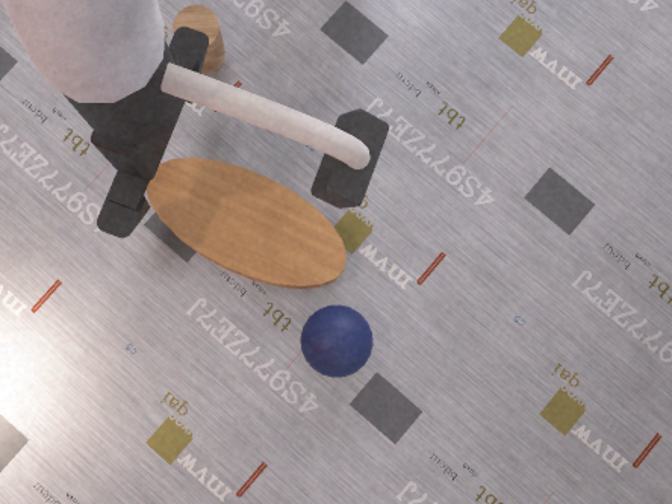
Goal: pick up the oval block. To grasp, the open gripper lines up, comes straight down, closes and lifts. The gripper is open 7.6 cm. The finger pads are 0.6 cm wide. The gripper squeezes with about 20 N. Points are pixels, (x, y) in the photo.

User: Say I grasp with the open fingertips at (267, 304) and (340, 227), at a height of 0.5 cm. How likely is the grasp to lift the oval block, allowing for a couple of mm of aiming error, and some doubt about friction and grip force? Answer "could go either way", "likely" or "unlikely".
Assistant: could go either way
